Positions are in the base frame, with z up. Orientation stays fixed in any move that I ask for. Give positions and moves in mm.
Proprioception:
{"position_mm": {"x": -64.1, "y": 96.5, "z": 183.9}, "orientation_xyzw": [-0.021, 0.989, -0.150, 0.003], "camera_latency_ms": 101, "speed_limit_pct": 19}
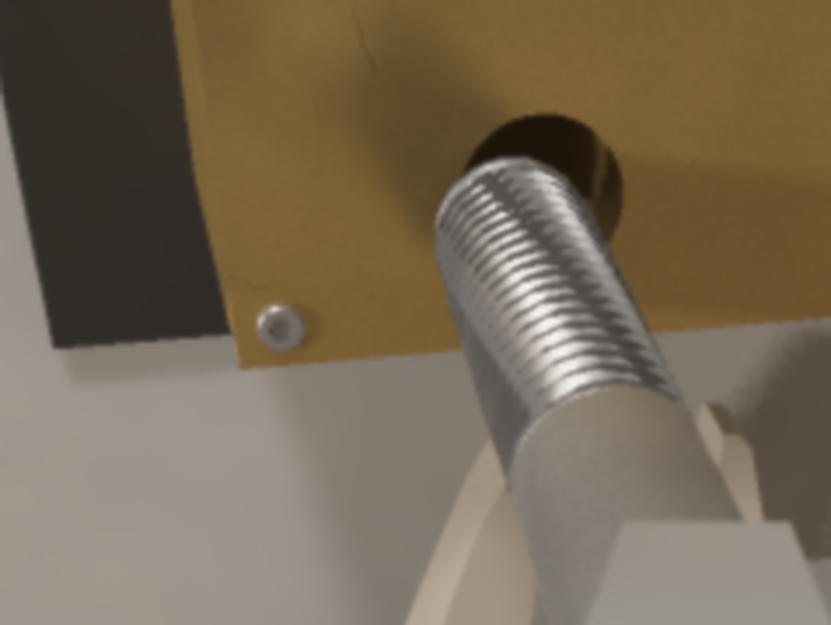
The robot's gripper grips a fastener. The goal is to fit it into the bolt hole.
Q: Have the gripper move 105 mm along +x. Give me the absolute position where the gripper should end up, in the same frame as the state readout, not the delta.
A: {"x": 40.9, "y": 96.5, "z": 183.9}
